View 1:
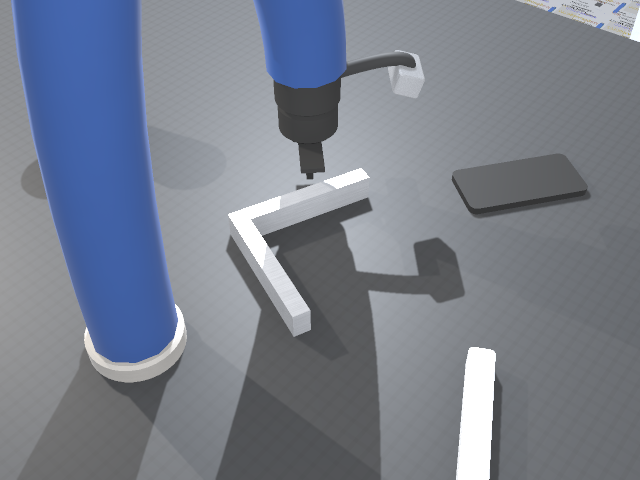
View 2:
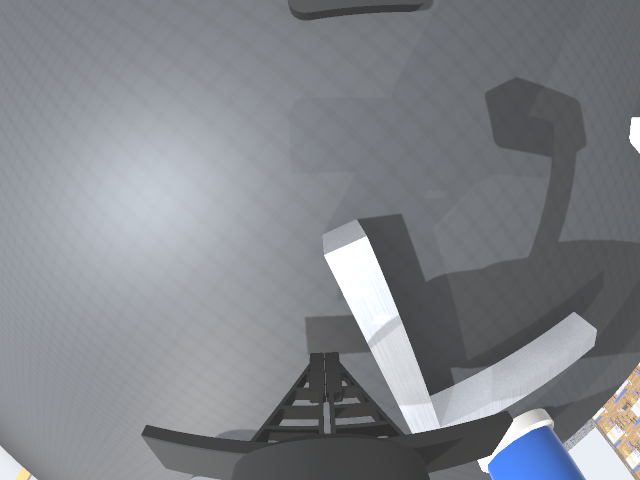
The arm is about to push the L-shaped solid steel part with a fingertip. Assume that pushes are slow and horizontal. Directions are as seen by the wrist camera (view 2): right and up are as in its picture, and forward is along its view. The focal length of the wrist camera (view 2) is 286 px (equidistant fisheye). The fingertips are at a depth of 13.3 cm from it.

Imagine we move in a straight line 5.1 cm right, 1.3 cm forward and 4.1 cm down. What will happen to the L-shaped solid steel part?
It slides along with almost no turn.

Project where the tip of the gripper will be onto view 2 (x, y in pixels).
[408, 405]

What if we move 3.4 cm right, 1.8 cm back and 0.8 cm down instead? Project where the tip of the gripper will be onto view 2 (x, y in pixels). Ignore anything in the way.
[399, 385]

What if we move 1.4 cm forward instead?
[324, 347]
